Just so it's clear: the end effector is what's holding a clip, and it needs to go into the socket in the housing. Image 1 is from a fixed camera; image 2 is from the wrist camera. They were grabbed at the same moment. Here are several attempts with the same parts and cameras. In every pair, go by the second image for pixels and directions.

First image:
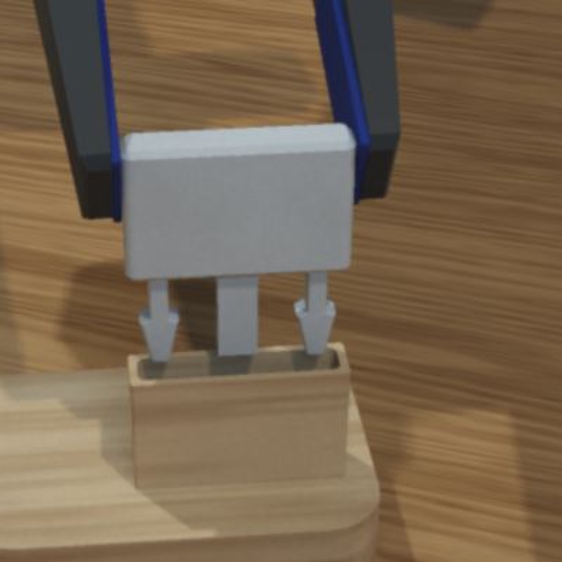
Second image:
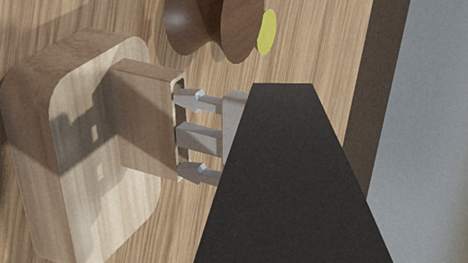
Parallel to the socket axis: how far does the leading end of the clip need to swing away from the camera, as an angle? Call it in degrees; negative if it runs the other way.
0

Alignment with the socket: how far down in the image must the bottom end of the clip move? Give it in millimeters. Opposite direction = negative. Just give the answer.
-1.6

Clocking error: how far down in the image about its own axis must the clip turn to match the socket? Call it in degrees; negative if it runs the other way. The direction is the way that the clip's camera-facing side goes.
1
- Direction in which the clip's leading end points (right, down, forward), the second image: [-0.92, -0.24, 0.32]
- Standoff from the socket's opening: 0.9 mm

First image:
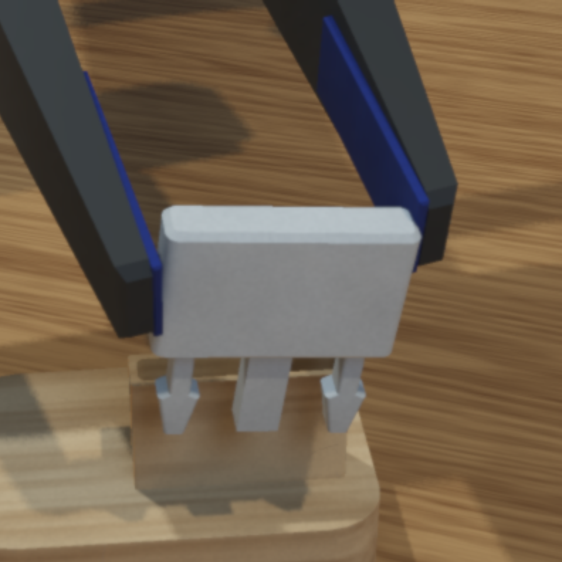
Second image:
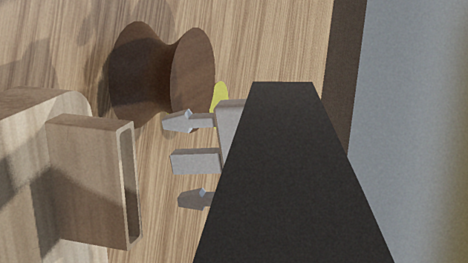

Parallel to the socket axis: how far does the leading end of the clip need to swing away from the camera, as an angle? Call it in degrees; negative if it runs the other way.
4

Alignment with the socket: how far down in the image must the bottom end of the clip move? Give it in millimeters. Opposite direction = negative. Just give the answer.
9.0

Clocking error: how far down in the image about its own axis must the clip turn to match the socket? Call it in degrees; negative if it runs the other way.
-3
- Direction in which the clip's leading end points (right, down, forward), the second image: [-0.98, 0.03, 0.21]
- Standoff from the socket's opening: 3.0 mm

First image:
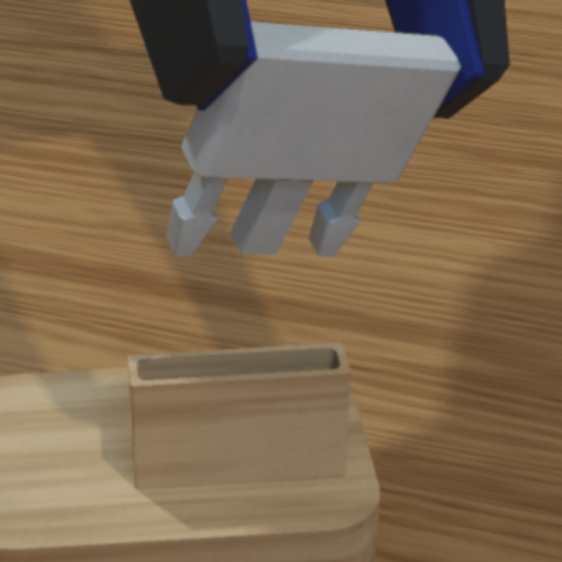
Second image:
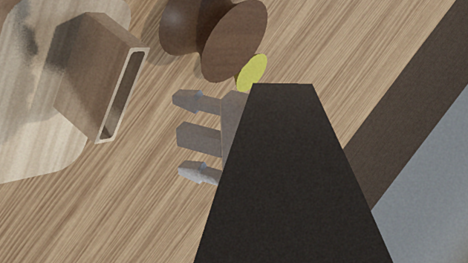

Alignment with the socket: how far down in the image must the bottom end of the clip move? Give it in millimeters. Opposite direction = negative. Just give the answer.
2.7

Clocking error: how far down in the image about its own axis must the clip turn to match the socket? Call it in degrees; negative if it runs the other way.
-18
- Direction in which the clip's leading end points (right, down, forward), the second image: [-0.92, -0.24, 0.32]
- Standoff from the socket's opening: 24.0 mm

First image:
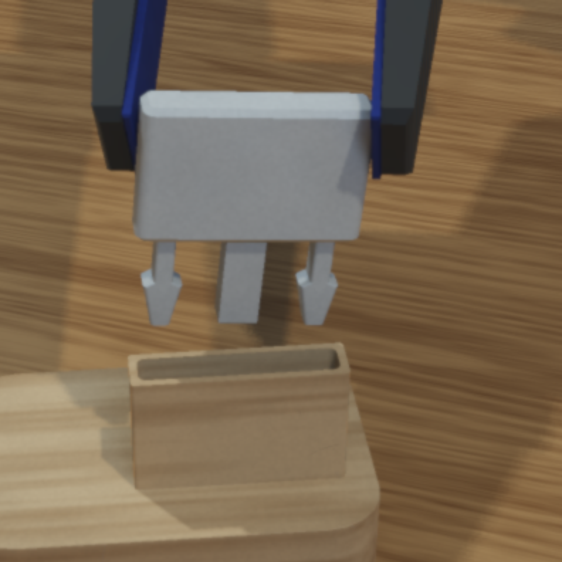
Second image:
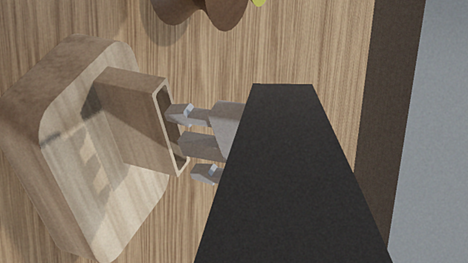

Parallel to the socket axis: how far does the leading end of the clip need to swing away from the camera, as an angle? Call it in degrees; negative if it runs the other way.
-4

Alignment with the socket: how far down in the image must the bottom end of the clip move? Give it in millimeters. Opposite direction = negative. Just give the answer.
-3.3

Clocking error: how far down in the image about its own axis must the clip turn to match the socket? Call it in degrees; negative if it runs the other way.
-2
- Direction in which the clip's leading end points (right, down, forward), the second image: [-0.90, -0.15, 0.42]
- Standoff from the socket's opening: 6.4 mm
